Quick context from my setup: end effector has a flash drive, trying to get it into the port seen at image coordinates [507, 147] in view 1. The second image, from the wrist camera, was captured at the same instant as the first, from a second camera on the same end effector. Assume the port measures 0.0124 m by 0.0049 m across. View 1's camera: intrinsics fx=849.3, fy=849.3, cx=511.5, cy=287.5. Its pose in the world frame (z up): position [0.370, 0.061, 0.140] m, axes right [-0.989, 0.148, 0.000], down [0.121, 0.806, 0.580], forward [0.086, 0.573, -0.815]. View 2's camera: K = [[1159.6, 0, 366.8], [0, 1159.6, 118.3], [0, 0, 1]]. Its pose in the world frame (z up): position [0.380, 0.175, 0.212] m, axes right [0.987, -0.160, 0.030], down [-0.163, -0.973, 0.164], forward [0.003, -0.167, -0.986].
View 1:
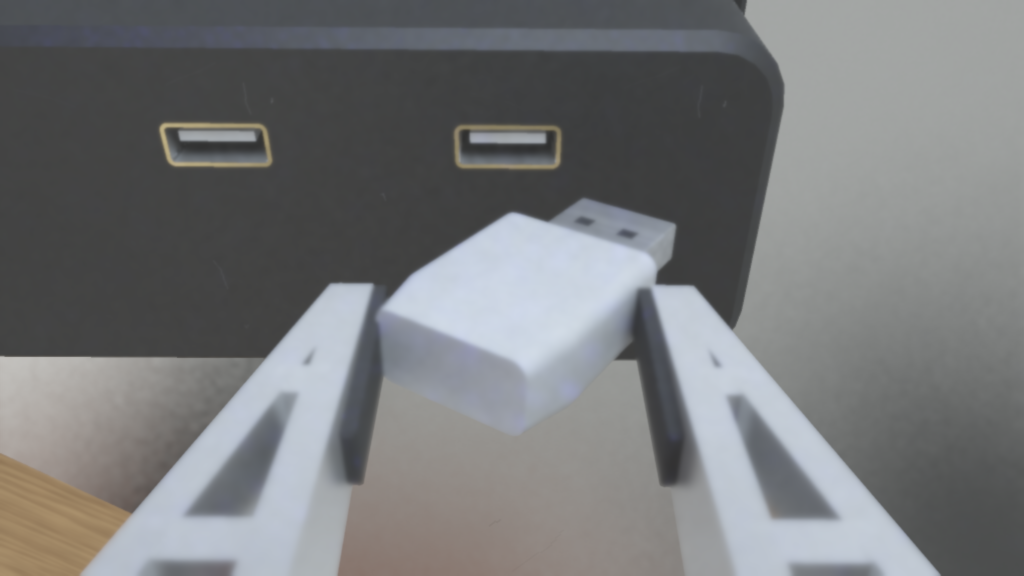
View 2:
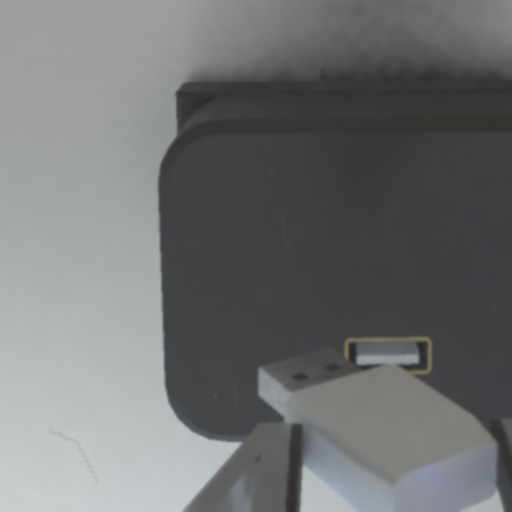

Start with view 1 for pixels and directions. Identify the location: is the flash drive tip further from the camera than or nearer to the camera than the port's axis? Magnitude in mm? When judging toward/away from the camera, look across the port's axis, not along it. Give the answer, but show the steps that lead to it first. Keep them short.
View 1: leading end at (626, 227), port at (507, 147)
View 2: leading end at (294, 370), port at (388, 356)
Let g be the gap along the axis, d the offset away from view 1's camera, and s the offset to the right in view 1
s ≈ 13.3 mm
In view 1 it looks 9.1 mm out along the axis: 0.44 g + 0.89 d - 0.12 s = 9.1
In view 2 it looks 0.3 mm out along the axis: 0.36 g - 0.93 d + 0.01 s = 0.3
Solving: g = 13.8 mm, d = 5.2 mm
So: Further, 5.2 mm
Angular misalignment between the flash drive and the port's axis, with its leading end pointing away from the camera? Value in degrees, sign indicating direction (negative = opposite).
11
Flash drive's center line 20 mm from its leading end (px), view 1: (537, 299)
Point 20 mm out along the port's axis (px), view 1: (507, 229)
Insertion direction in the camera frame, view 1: [0.00, -0.58, 0.81]
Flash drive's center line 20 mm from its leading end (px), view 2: (375, 432)
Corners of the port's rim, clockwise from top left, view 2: (347, 341), (428, 340), (428, 370), (348, 371)
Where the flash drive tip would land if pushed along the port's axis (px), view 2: (297, 336)
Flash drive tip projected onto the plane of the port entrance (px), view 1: (614, 171)
